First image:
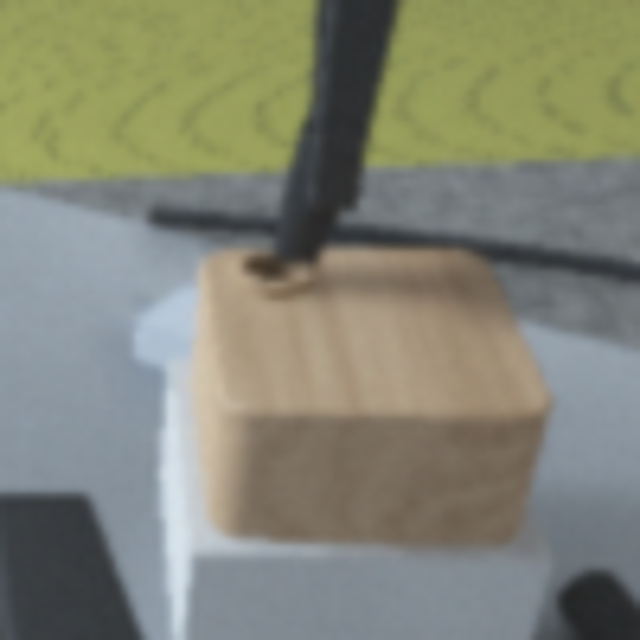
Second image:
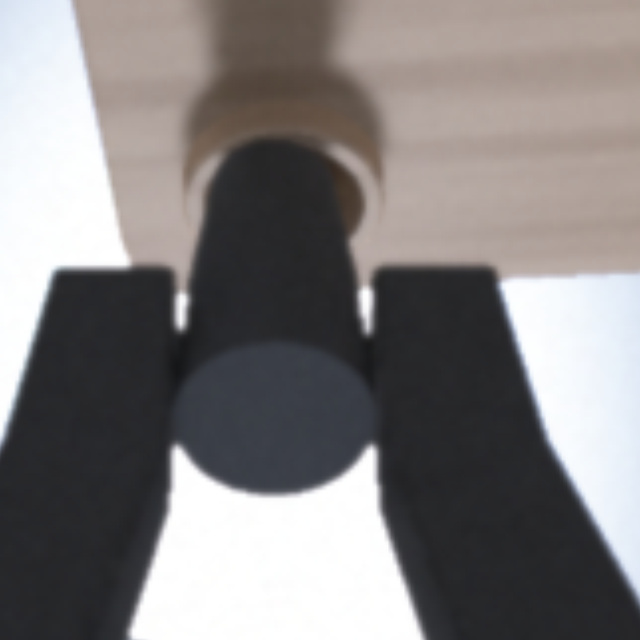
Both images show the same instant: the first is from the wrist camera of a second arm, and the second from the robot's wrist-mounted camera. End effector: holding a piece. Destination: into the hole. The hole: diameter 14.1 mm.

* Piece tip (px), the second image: (272, 191)
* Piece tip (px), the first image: (295, 254)
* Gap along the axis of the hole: 2.6 mm
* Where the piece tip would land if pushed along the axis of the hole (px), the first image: (294, 264)
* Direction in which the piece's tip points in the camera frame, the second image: [0.00, -0.58, 0.81]
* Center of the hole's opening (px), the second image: (283, 206)
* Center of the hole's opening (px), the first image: (275, 266)

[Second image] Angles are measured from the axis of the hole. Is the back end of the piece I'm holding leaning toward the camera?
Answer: Yes.
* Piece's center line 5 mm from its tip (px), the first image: (302, 234)

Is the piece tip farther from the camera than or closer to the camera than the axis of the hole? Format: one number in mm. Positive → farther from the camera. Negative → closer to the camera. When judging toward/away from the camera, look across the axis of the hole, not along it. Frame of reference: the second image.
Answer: -4.2
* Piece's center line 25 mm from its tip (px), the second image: (274, 382)
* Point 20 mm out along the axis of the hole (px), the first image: (285, 182)

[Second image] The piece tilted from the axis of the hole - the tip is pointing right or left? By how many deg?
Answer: 0°
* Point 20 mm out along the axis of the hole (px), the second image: (285, 381)
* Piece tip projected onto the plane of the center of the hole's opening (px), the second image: (272, 170)
